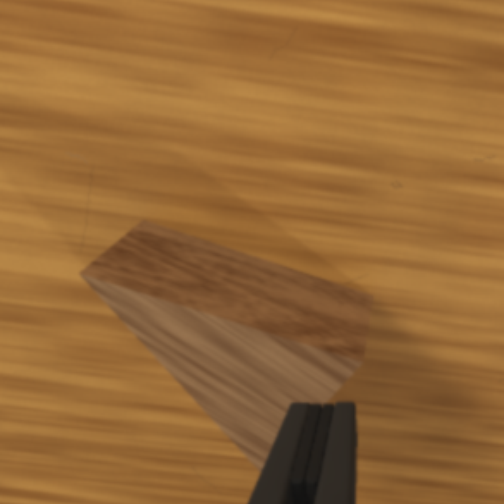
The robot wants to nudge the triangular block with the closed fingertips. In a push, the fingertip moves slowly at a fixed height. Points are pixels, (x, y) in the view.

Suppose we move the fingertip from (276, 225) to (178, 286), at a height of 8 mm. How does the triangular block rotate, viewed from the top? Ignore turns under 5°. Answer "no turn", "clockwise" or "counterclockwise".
counterclockwise
